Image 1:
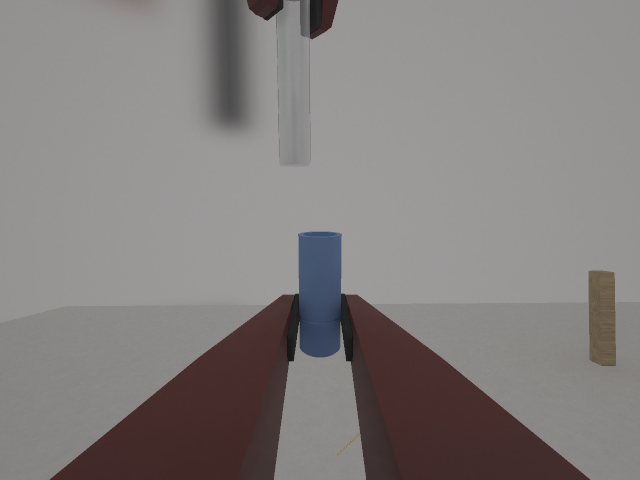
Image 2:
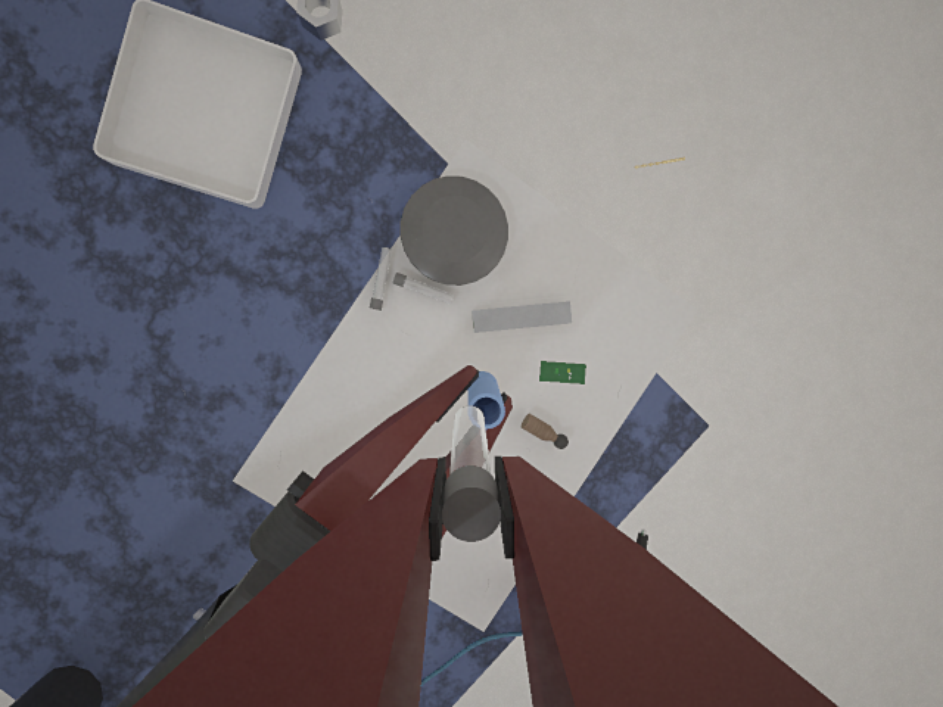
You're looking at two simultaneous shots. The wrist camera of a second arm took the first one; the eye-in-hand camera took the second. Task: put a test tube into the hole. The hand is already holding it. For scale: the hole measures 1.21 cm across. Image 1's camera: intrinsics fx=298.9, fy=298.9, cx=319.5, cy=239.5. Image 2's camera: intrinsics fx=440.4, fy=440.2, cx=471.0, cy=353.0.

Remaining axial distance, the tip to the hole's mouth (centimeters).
2.37 cm
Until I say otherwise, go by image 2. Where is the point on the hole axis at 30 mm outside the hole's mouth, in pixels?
(490, 437)
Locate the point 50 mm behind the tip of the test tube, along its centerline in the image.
(470, 483)
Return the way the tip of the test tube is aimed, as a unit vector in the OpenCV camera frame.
[-0.01, -0.17, 0.98]
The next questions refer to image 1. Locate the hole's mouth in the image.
(320, 234)
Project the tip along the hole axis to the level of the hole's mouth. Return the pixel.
(295, 234)
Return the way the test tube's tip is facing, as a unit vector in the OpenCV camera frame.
[0.00, 0.99, 0.16]
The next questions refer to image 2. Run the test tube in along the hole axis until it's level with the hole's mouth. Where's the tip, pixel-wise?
(468, 400)
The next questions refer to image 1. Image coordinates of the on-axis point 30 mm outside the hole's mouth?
(320, 146)
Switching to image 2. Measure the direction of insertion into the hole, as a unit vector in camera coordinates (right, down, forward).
[-0.01, -0.17, 0.98]
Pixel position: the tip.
(469, 419)
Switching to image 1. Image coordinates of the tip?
(294, 165)
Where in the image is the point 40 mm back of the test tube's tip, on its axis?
(293, 36)
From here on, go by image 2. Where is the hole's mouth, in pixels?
(486, 411)
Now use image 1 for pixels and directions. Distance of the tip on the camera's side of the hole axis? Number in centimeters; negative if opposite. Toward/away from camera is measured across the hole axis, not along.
0.10
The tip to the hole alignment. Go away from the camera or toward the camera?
Away
